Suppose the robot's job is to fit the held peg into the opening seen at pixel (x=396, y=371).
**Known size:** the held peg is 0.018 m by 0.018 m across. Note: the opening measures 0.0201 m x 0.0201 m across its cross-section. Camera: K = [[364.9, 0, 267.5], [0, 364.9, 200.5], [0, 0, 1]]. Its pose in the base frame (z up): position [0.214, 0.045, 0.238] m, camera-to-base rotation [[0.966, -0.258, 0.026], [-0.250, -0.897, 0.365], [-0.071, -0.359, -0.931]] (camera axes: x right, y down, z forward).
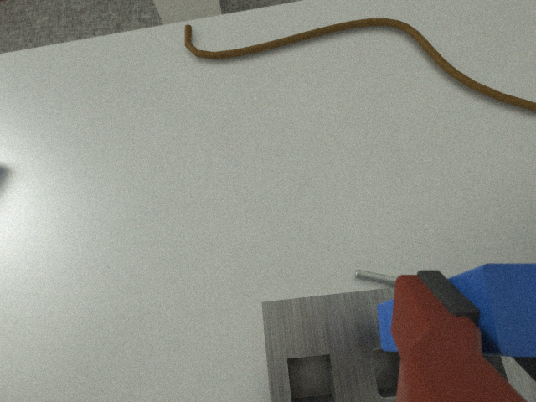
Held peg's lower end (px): [401, 327]
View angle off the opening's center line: 14°
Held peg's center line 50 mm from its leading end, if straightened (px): [450, 320]
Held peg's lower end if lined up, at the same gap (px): [417, 377]
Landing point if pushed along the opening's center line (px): [384, 329]
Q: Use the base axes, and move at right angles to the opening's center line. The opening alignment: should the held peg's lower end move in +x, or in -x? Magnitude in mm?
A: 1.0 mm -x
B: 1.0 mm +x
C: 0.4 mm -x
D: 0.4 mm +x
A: A
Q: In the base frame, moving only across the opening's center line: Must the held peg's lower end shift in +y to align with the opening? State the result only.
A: No
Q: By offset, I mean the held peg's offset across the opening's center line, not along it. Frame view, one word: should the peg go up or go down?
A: down
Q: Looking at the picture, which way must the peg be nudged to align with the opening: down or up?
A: Down
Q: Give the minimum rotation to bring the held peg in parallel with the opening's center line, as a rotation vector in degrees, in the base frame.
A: [0, -4, 0]
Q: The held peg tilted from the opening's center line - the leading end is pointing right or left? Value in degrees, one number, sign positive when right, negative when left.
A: -4
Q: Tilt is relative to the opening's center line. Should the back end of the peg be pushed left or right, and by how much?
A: Left, 4°
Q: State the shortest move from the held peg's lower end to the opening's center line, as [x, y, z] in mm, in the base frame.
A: [-1.0, -18.6, 0.0]
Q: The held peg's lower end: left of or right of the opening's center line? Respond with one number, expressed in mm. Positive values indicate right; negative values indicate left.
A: -3.7
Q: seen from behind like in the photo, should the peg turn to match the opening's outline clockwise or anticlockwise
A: anticlockwise
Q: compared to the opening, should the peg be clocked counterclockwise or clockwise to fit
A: counterclockwise
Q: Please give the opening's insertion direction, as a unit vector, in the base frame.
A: [0.00, 0.00, -1.00]
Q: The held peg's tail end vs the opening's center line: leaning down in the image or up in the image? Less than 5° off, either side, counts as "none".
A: none
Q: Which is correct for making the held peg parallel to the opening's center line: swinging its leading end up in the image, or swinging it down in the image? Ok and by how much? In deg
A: Up, 1°
